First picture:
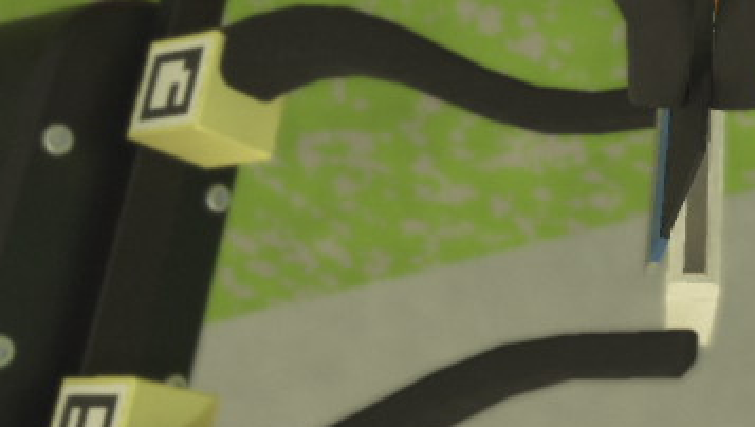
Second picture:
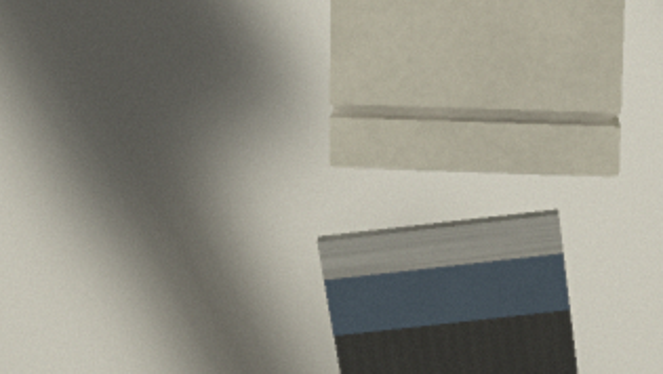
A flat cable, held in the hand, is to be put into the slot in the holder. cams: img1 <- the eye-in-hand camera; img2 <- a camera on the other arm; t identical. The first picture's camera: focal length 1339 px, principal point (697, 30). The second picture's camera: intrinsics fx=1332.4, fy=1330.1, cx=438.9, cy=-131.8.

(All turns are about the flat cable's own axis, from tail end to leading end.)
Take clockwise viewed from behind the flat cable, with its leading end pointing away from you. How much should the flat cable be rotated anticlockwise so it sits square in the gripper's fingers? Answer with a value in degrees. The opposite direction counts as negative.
2
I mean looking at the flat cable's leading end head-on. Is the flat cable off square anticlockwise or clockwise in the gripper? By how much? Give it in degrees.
2 degrees anticlockwise
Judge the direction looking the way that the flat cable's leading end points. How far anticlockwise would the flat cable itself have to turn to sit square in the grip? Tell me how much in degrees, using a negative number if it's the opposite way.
2
